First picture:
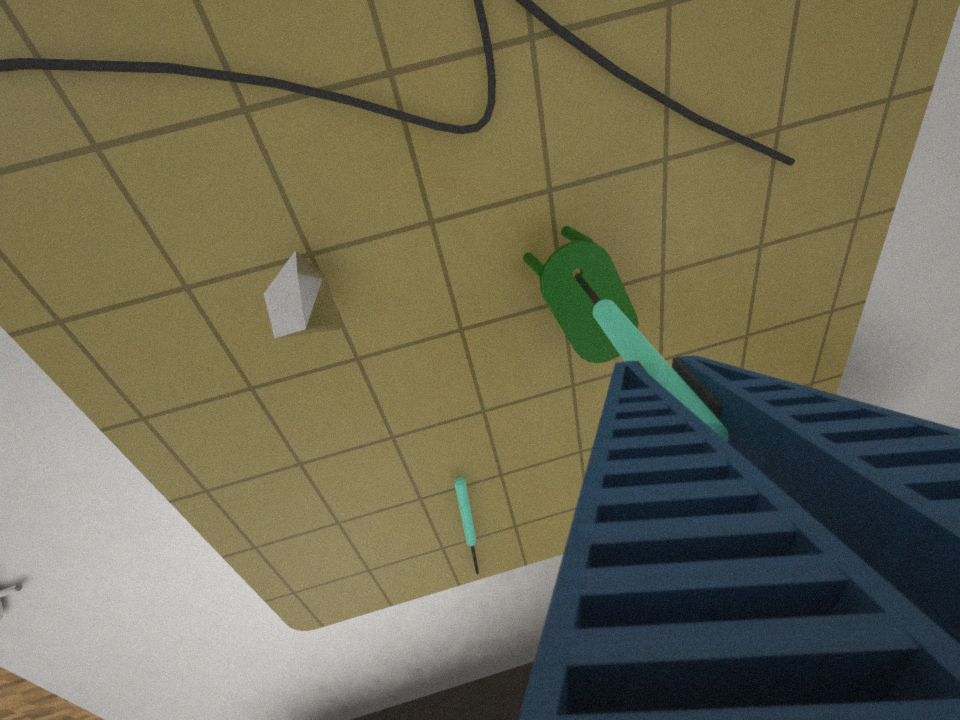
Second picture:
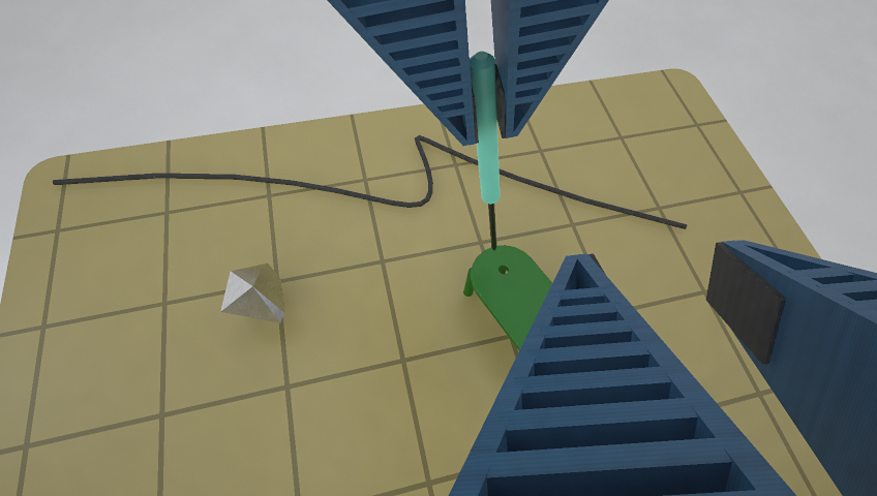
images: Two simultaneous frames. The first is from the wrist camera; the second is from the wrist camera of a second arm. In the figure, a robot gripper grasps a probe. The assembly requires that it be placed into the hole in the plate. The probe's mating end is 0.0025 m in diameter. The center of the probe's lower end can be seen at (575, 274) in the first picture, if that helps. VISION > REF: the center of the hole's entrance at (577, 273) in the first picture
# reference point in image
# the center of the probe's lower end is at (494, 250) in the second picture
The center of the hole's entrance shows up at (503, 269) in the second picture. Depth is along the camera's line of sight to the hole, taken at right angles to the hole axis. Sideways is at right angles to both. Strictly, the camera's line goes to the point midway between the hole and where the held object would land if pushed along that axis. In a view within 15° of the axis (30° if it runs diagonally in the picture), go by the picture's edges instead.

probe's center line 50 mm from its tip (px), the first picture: (613, 321)
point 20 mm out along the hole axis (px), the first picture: (597, 289)
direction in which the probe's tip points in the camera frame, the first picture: [0.01, -0.46, 0.89]
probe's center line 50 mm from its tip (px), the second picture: (489, 181)
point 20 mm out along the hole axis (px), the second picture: (511, 249)
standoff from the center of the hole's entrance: 12 mm
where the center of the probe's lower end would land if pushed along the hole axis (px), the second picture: (490, 262)
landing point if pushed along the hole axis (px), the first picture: (565, 265)

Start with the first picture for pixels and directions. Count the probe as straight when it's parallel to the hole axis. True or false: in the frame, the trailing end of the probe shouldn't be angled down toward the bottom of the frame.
False

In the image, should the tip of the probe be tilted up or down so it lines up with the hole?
up

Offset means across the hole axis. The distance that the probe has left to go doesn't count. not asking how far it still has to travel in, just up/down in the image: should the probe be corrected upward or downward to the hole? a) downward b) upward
a

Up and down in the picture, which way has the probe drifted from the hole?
Up

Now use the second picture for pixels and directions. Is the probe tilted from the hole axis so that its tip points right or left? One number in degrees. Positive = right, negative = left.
10

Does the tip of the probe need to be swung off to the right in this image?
No.
